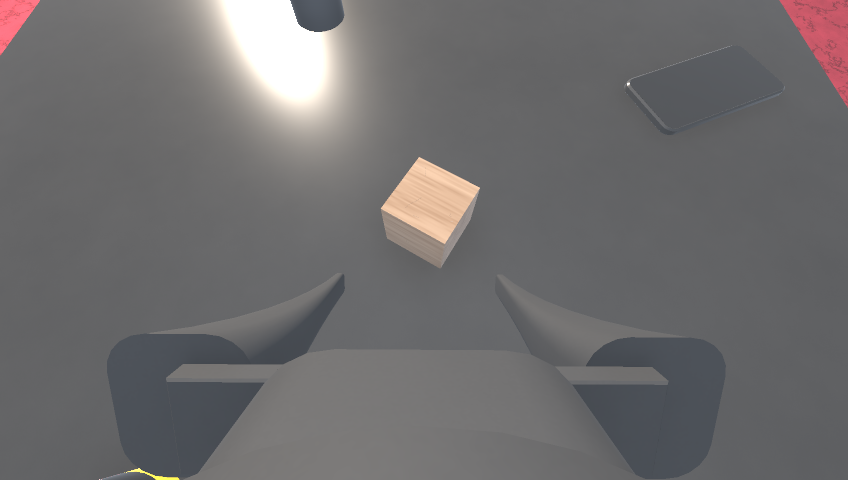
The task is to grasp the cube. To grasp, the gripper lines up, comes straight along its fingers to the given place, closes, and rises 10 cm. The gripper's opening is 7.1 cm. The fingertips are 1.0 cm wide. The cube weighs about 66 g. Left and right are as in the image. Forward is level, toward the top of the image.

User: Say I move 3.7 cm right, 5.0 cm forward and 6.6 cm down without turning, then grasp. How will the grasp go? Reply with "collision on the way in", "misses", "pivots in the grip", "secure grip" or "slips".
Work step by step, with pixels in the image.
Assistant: Open fingertips: [422, 240] and [522, 241]
Their height above the table: 2.2 cm
Way in: a finger hits the cube at [421, 239].
Answer: collision on the way in
